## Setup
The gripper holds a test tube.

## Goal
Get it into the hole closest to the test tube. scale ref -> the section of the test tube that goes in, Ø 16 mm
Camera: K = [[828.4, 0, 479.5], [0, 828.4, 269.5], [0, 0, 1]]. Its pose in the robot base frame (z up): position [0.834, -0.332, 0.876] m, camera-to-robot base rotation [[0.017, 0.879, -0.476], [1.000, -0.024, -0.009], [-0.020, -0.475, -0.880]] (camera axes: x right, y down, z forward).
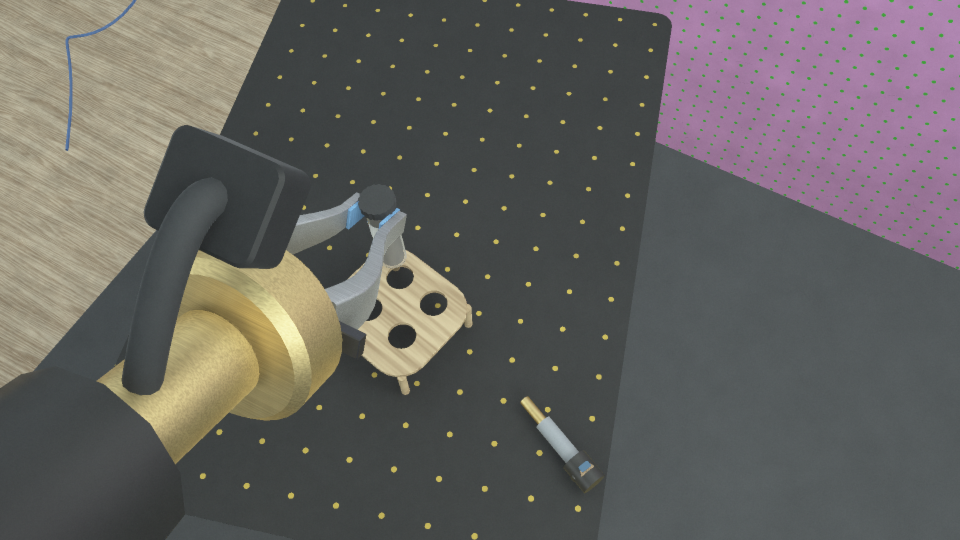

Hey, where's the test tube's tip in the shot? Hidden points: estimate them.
(393, 257)
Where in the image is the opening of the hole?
(399, 276)
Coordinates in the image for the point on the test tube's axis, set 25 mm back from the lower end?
(386, 234)
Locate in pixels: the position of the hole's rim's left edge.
(386, 279)
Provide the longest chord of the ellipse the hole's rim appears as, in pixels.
28
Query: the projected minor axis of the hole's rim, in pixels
24
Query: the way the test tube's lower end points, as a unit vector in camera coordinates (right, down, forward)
[0.06, 0.51, 0.86]
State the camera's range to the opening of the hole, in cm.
50.3 cm
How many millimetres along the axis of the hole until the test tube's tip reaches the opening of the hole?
17.7 mm
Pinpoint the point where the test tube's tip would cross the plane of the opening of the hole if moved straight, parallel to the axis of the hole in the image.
(396, 271)
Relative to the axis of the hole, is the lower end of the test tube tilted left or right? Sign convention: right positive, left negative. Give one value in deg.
+1.8
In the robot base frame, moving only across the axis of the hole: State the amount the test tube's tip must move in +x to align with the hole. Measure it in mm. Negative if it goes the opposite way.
+3.5
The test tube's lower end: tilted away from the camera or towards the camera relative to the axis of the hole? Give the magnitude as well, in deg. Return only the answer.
2.8 deg towards
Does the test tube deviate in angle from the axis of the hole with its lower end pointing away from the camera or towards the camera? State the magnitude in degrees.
2.8 deg towards
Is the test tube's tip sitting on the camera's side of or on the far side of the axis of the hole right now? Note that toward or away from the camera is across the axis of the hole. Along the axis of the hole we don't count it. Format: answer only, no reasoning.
far side
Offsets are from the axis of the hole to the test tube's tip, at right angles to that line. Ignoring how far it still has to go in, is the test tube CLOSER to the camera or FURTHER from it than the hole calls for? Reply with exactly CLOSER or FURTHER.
FURTHER
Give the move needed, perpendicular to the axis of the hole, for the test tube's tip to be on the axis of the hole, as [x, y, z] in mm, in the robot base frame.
[3.5, 2.1, 0.0]
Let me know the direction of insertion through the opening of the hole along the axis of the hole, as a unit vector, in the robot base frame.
[0.00, 0.00, -1.00]
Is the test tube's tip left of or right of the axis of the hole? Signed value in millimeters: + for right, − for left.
-1.3
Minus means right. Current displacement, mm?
1.3 mm
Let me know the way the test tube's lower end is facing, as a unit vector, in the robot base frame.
[0.04, 0.04, -1.00]
